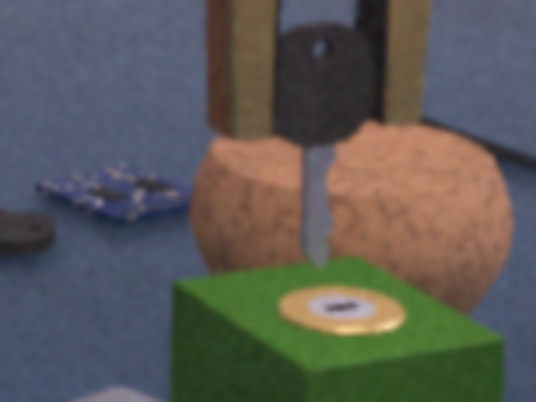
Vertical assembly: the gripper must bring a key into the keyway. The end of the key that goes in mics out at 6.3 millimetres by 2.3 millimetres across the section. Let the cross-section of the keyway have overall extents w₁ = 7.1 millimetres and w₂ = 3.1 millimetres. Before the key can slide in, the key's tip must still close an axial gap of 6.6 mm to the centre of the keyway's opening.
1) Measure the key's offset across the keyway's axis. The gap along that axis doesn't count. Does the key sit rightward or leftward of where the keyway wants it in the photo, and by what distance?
Leftward, 4.6 mm
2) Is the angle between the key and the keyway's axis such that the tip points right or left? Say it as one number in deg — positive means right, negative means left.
+1.1
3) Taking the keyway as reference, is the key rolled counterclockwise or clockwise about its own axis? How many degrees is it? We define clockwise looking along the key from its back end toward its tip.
Unclear from this view: probably between 10.0° clockwise and 38.0° counterclockwise. A closer look or another angle would help.
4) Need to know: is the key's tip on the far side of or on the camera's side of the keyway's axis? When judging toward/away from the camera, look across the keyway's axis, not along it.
Far side
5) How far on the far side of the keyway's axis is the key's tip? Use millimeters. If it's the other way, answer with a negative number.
+3.8
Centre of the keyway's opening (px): [341, 307]
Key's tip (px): [317, 264]
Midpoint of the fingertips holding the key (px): [314, 125]
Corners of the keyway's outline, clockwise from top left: [321, 307], [353, 302], [362, 307], [329, 312]
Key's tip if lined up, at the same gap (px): [342, 273]
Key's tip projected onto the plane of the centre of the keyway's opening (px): [316, 299]
